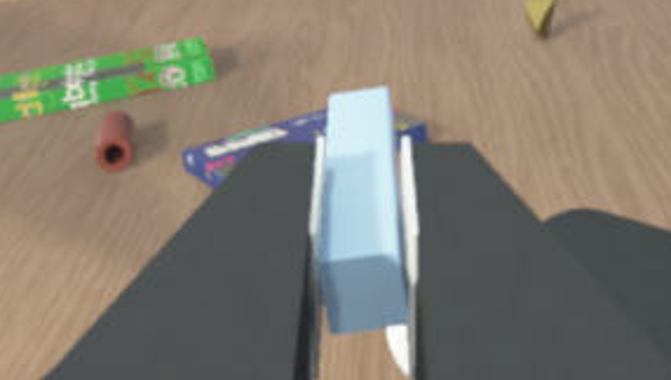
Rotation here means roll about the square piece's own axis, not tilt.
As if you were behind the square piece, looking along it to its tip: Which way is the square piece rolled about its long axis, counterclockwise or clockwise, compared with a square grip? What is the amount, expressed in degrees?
counterclockwise, 9 deg
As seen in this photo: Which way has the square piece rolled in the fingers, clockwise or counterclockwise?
counterclockwise
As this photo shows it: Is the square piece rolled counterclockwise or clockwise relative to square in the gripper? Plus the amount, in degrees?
counterclockwise, 9 deg
